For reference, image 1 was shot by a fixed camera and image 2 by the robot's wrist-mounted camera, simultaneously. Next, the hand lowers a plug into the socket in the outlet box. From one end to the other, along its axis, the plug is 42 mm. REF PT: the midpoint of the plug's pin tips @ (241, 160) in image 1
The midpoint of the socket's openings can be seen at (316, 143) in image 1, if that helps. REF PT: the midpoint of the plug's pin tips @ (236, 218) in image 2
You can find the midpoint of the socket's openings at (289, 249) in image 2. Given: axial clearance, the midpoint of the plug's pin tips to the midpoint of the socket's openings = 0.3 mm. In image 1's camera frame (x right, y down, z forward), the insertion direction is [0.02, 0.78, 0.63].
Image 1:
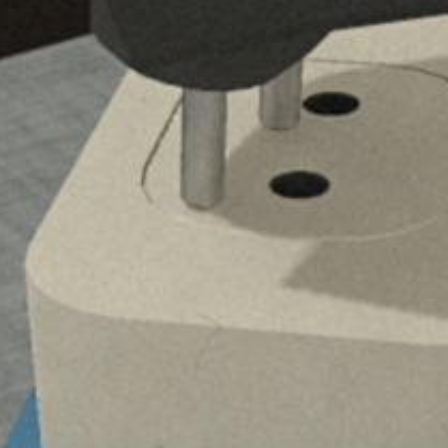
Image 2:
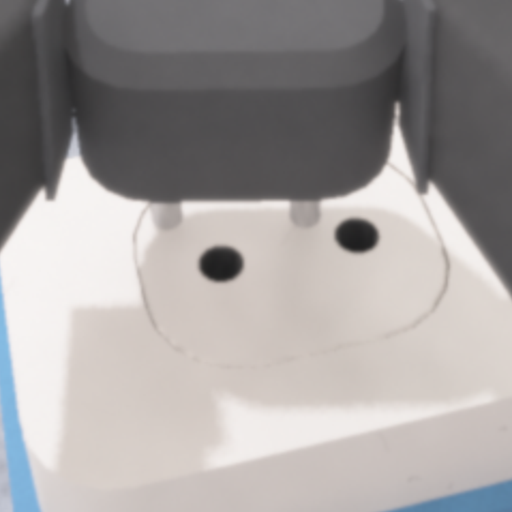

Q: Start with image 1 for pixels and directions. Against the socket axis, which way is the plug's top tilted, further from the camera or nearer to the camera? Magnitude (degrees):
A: nearer, 1°
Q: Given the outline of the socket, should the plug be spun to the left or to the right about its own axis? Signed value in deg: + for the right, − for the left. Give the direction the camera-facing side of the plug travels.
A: 13
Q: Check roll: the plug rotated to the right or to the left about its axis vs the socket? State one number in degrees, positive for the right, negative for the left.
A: -13
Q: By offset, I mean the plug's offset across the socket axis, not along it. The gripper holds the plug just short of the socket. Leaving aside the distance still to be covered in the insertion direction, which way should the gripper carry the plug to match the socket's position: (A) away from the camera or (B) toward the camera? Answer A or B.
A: A
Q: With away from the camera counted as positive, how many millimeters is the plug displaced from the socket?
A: -4.4 mm
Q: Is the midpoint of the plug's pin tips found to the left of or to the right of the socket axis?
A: left
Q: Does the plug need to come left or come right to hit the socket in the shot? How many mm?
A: Right, 7.7 mm
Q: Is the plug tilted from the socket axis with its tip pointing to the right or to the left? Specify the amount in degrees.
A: left, 3°
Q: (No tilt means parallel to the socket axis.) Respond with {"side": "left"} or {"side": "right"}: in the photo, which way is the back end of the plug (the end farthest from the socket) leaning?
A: {"side": "right"}
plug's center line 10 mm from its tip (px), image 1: (245, 70)
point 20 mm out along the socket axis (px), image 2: (292, 149)
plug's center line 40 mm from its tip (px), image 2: (235, 13)
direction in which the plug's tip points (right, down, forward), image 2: [-0.01, 0.71, 0.70]
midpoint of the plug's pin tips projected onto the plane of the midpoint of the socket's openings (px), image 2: (236, 219)
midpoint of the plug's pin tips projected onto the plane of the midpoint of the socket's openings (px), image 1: (241, 163)
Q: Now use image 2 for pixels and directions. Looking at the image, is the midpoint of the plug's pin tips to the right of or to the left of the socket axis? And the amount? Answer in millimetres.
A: left, 7.4 mm
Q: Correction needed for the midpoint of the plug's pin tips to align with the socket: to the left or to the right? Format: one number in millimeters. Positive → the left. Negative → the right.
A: -7.4
